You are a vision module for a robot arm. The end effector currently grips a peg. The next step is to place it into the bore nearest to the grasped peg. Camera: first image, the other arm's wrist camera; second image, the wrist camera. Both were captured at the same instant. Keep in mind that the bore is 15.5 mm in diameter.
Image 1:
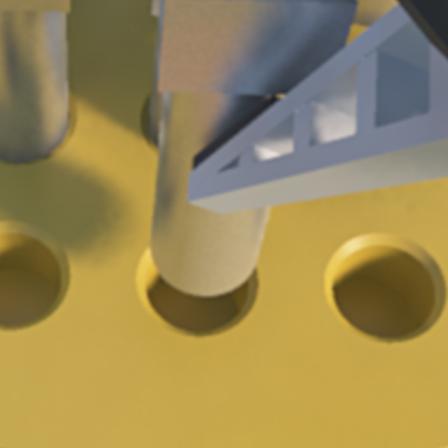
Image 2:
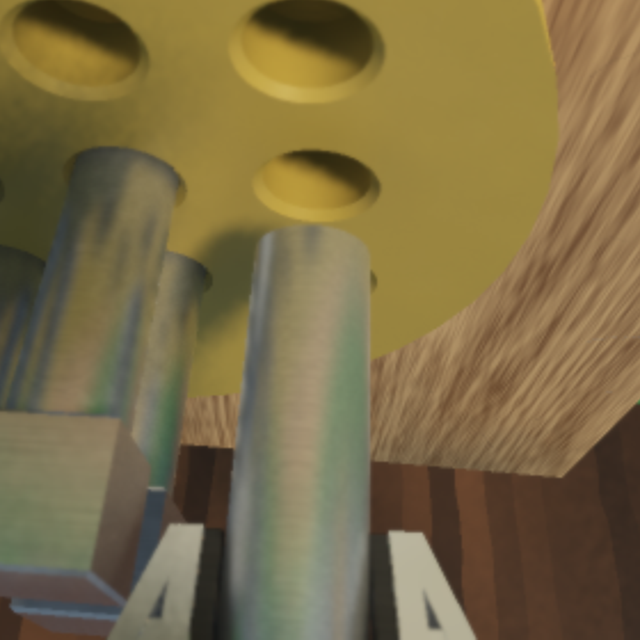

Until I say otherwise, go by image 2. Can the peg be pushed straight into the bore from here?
Yes. It's lined up and straight, so guide it straight in.
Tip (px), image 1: (204, 246)
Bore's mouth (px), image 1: (197, 281)
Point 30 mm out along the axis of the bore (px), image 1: (216, 173)
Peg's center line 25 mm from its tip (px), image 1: (221, 148)
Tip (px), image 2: (312, 254)
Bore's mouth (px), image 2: (316, 187)
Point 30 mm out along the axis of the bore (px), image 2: (304, 400)
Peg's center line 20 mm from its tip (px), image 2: (304, 406)
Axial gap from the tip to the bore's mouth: 10.7 mm
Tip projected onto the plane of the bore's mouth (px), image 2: (316, 187)
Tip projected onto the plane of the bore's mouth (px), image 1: (198, 281)

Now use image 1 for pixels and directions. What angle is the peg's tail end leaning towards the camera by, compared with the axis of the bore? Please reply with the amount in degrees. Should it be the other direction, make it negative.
0.2
